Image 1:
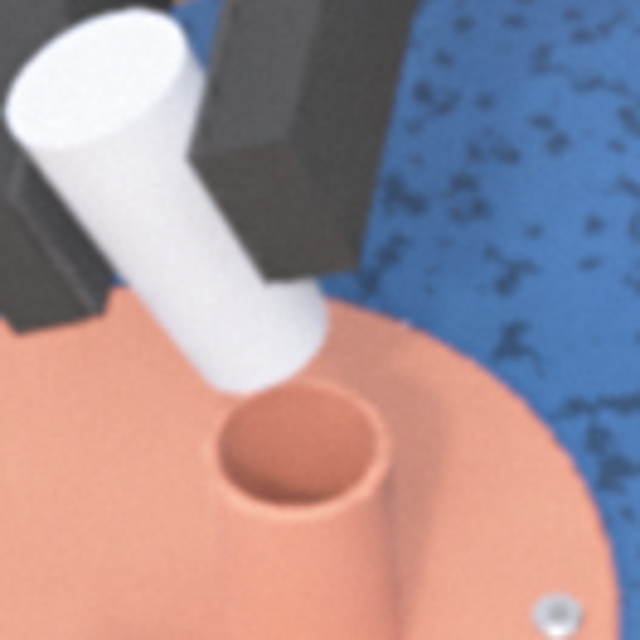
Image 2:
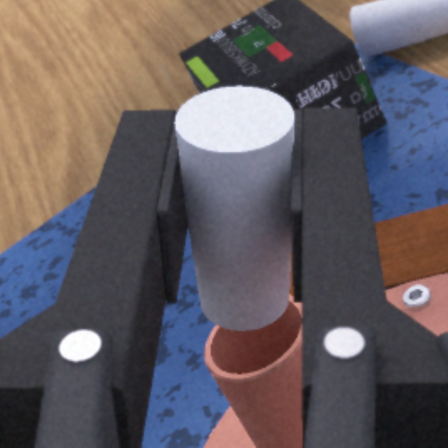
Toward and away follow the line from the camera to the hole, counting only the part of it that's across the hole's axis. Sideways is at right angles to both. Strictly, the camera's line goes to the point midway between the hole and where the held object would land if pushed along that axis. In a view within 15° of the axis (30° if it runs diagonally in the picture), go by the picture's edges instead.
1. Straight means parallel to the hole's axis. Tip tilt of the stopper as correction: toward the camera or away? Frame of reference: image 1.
As correction, the tip should be tilted 5° away from the camera.

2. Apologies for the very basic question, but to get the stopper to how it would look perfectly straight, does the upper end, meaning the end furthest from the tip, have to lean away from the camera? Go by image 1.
No

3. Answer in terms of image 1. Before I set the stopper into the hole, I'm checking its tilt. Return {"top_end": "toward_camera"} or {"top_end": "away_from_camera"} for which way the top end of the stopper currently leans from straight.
{"top_end": "away_from_camera"}

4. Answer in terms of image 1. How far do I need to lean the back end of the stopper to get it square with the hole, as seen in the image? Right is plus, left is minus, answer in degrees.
20°

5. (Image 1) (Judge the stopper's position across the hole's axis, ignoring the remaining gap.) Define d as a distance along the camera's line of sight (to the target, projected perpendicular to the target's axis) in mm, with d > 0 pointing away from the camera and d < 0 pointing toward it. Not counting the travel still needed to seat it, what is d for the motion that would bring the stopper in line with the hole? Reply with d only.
-5.0

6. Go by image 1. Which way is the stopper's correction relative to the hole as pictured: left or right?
Right
